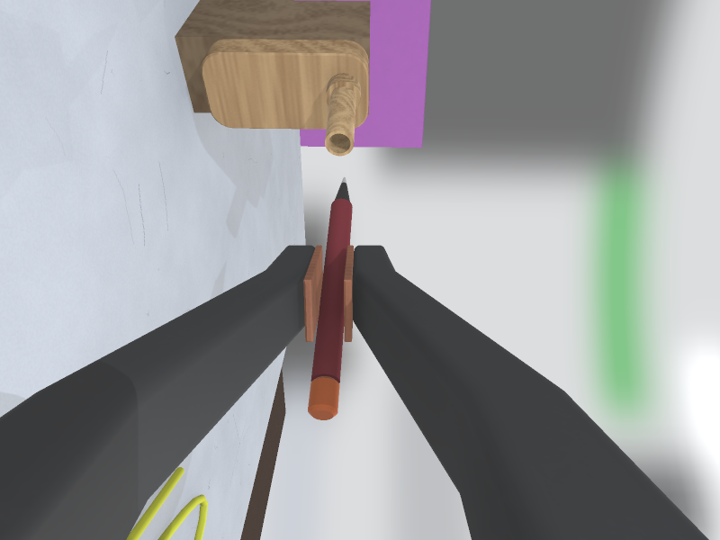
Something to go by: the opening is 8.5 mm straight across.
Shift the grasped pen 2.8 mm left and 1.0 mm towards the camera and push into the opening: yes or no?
No. Swing the grasped pen's rear end 3 deg towards the camera, pivoting on its leading end. Then make that move, and guide it straight in.
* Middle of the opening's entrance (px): (339,143)
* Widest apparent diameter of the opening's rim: 23 px
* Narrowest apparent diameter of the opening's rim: 19 px
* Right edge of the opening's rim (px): (350,144)
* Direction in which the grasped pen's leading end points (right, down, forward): [0.03, -0.74, 0.67]
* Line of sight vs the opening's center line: 32 deg
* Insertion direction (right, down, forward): [0.01, -0.71, 0.70]
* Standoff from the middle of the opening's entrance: 19.9 mm
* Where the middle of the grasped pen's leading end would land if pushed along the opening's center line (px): (346,146)
